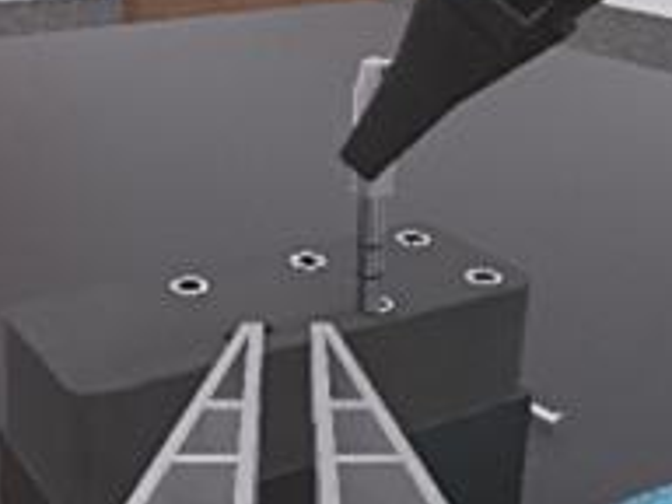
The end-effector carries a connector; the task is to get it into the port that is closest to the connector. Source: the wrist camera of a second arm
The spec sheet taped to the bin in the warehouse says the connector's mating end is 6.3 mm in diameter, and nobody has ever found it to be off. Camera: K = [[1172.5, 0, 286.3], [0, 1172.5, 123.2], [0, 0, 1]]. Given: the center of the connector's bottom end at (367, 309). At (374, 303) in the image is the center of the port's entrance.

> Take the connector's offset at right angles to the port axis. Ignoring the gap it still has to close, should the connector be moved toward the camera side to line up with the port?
No

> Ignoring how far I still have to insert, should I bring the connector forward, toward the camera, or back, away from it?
I should bring it back.

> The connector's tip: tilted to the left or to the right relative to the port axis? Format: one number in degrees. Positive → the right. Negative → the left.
1

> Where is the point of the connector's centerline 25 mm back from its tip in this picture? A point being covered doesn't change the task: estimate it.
(371, 210)

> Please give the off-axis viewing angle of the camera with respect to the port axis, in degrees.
65

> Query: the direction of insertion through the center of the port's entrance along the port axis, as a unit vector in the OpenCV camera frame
[-0.04, 0.96, 0.28]

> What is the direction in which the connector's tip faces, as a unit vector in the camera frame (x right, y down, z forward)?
[-0.02, 0.96, 0.27]

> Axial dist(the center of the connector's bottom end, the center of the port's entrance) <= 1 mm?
yes

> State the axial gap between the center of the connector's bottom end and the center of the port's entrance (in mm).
0.2

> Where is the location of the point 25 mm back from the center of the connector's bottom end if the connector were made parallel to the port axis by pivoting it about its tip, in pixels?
(374, 210)

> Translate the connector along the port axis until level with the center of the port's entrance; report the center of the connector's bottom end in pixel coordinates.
(367, 310)

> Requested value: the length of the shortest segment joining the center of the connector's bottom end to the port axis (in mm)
4.5
